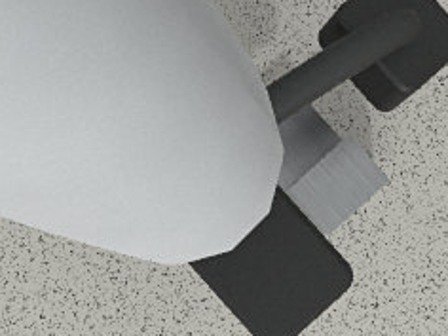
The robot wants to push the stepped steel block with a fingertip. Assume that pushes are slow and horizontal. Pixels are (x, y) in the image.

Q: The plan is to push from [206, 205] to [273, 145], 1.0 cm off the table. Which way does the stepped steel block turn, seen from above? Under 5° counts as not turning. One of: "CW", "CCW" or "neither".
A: CW
